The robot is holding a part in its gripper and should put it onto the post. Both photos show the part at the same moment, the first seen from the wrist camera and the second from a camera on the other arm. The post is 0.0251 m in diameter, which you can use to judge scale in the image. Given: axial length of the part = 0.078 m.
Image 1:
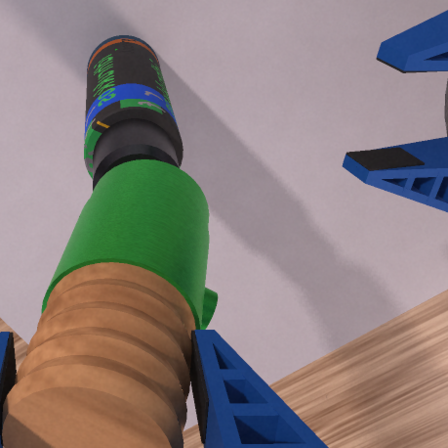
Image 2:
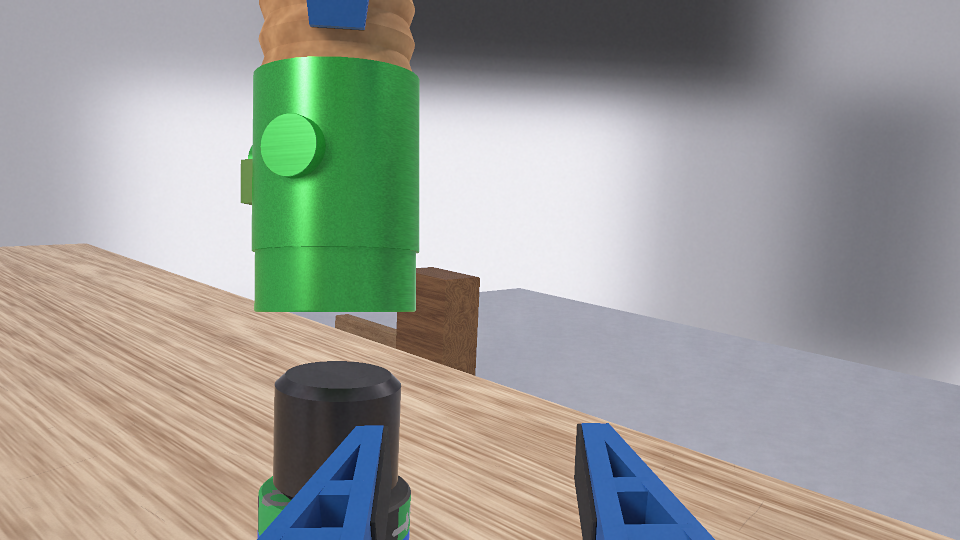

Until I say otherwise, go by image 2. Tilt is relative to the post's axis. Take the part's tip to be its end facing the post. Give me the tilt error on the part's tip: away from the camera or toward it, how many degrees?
Toward the camera, 11°

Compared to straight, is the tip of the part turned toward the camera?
Yes

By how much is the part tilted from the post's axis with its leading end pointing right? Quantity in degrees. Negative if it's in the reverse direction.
1

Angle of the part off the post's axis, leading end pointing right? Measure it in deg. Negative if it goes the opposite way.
1

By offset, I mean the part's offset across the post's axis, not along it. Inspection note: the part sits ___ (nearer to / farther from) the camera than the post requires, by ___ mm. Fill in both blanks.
Nearer to, 2 mm

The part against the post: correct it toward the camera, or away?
away

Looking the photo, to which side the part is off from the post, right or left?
Left

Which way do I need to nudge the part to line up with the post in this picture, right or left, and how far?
Right, 1 mm
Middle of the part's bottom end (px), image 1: (148, 213)
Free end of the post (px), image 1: (137, 189)
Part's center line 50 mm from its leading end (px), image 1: (116, 338)
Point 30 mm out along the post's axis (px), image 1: (144, 244)
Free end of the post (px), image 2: (338, 374)
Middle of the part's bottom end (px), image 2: (336, 312)
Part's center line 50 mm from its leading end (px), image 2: (337, 59)
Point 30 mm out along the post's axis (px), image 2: (342, 225)
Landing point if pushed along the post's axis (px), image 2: (334, 376)
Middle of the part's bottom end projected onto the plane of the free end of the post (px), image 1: (145, 191)

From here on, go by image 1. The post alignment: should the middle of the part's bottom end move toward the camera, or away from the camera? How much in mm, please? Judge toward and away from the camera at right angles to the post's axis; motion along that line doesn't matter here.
Toward, 1 mm

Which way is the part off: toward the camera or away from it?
Away from the camera, 1 mm.
